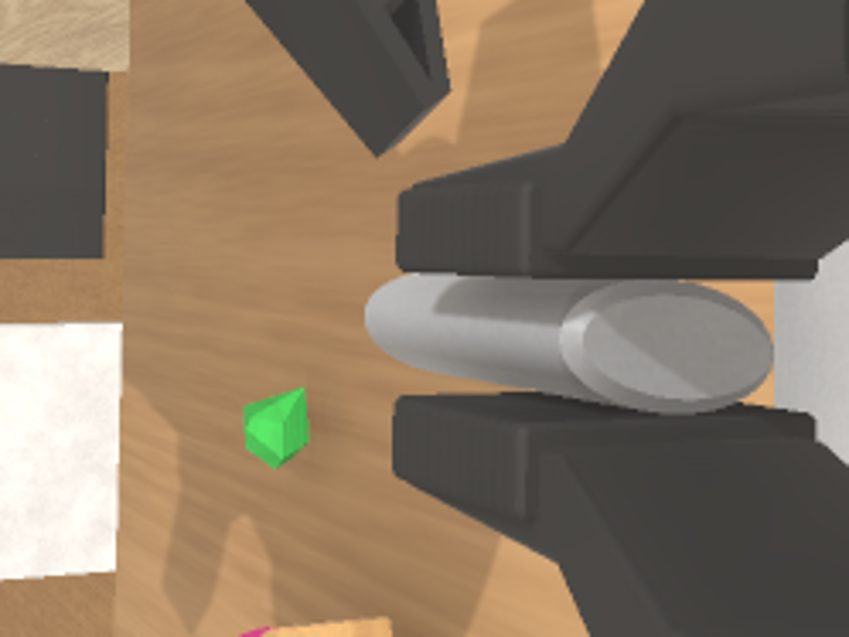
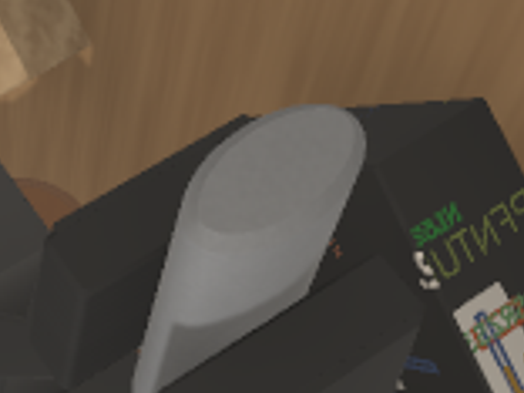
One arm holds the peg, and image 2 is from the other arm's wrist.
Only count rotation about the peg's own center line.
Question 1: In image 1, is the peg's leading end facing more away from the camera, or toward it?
Away
